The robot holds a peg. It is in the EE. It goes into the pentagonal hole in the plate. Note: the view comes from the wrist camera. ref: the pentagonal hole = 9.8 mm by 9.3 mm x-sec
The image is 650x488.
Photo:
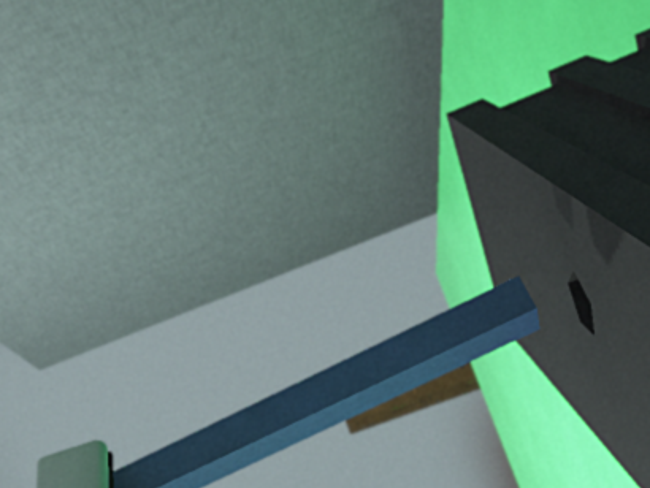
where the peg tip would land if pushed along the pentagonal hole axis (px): (583, 279)
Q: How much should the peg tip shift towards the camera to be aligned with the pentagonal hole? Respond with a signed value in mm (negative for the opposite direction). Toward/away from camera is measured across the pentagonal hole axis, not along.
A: -5.4
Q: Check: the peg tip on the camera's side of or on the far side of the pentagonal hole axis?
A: camera's side
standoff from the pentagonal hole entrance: 7.7 mm
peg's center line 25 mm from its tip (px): (357, 380)
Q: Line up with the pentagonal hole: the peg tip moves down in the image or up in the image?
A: down
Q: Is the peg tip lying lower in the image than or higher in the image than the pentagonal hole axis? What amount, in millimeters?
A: 3.0 mm higher
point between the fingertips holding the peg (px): (89, 484)
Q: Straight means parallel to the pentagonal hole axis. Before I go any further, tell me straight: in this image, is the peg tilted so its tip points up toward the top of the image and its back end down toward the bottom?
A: Yes
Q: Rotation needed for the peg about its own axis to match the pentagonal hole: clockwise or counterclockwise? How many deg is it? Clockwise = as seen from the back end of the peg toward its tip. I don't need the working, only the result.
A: 14.0° counterclockwise
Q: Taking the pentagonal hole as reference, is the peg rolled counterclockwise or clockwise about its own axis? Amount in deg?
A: 14.0° clockwise
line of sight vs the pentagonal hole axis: 77.5°
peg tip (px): (526, 300)
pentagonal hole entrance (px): (581, 303)
